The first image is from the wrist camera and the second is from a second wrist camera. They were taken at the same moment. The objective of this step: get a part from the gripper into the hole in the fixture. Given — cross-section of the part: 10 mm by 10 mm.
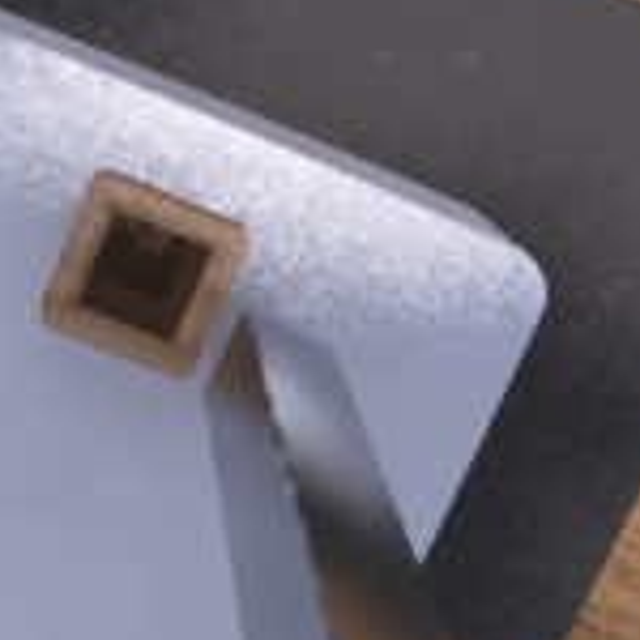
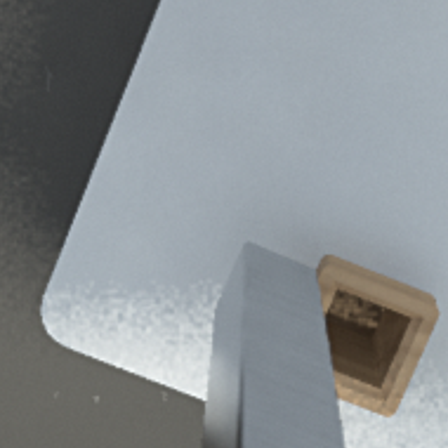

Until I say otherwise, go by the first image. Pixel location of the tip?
(268, 373)
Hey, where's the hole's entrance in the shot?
(144, 279)
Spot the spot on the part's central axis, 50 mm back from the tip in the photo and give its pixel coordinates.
(327, 587)
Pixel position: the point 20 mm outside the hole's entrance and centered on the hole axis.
(154, 329)
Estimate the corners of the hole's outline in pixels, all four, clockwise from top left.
(116, 210), (214, 251), (172, 347), (74, 307)
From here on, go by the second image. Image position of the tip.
(266, 291)
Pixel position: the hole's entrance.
(359, 342)
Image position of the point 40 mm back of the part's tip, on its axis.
(269, 403)
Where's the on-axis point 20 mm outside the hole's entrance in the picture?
(368, 402)
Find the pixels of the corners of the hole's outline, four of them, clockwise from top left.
(337, 291), (412, 320), (381, 392), (306, 363)
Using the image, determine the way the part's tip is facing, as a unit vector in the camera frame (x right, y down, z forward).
[-0.02, -0.13, 0.99]
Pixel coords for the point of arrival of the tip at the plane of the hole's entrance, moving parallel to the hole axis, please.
(266, 280)
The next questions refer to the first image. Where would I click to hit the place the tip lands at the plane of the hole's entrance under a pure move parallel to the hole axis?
(263, 361)
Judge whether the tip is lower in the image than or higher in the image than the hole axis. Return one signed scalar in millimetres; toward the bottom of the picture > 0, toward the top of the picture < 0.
8.2
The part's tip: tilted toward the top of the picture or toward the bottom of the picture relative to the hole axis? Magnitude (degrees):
up, 2.6°
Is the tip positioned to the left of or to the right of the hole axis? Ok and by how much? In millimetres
right, 11.9 mm
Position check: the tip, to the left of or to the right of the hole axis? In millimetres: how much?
right, 11.9 mm
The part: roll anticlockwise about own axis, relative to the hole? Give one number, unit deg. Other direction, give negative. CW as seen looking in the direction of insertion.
-1.6
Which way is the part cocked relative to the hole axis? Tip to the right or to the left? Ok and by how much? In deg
right, 1.1°
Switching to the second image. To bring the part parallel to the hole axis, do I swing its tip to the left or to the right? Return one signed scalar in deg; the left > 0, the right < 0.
-1.2
